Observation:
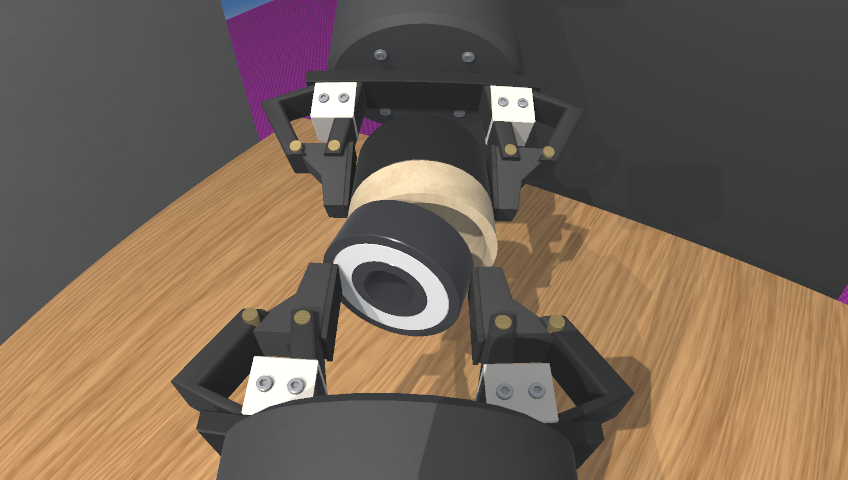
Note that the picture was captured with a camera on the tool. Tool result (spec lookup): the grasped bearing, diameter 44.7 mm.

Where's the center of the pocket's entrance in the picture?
(420, 251)
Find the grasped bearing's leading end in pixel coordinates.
(406, 255)
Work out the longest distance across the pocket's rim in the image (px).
131
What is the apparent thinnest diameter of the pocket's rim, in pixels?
89
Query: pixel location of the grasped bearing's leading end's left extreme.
(344, 238)
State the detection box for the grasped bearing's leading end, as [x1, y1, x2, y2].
[344, 200, 473, 301]
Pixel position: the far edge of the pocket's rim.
(418, 292)
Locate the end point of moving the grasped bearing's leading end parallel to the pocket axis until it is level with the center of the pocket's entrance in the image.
(407, 238)
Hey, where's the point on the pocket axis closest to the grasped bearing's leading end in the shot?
(420, 268)
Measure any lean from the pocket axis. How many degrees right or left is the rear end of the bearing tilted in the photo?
18° left.
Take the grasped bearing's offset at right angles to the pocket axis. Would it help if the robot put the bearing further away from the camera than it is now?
Yes
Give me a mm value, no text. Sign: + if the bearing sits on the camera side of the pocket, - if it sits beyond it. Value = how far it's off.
6
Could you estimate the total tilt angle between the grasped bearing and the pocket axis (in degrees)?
19
